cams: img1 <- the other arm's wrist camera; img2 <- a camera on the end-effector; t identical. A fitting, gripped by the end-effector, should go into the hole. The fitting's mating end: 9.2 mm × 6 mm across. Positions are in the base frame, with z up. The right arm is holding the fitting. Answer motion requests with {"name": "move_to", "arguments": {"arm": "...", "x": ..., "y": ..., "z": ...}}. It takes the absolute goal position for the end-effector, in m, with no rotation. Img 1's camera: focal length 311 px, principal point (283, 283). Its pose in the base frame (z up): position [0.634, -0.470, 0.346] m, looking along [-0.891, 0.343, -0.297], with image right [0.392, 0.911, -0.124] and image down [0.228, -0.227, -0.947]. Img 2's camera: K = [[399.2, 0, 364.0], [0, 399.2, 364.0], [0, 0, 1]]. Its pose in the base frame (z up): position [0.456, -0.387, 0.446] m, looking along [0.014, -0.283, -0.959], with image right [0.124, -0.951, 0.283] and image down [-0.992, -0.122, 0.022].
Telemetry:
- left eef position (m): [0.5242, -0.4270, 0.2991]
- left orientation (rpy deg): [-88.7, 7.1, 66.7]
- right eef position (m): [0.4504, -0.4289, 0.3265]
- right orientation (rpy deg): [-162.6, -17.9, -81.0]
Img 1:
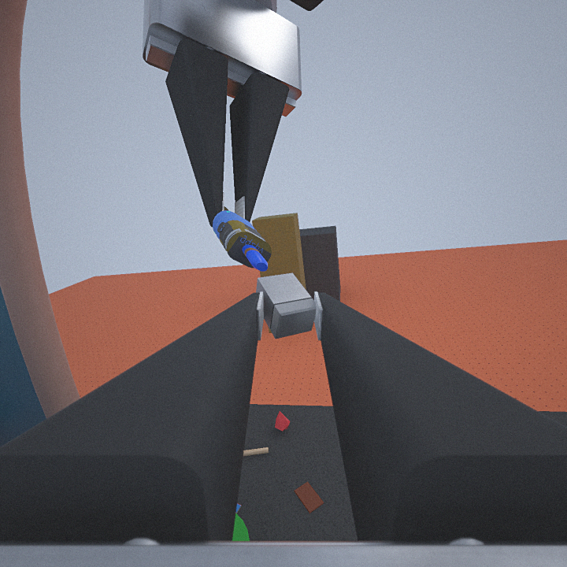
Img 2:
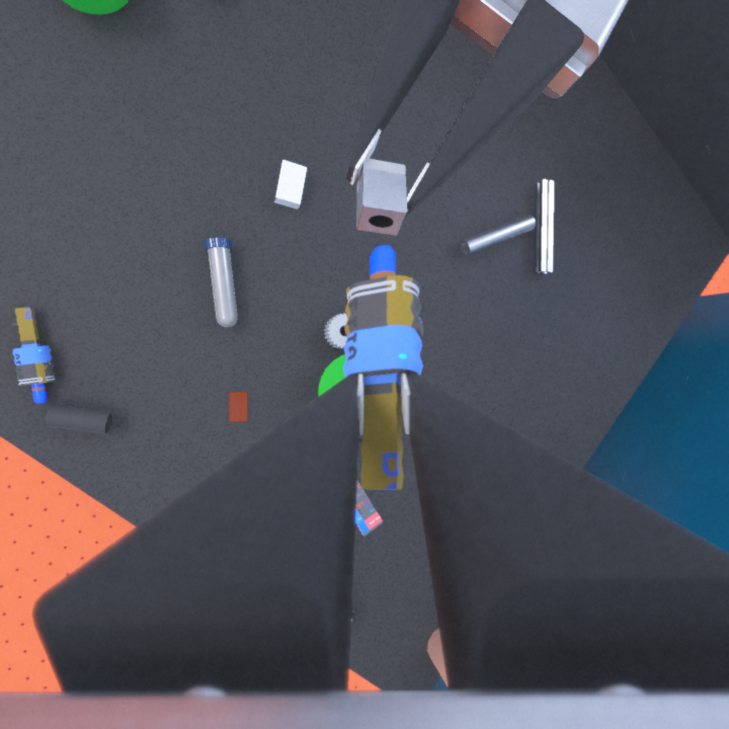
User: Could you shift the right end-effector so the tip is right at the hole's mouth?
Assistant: {"name": "move_to", "arguments": {"arm": "right", "x": 0.4627, "y": -0.4290, "z": 0.3197}}
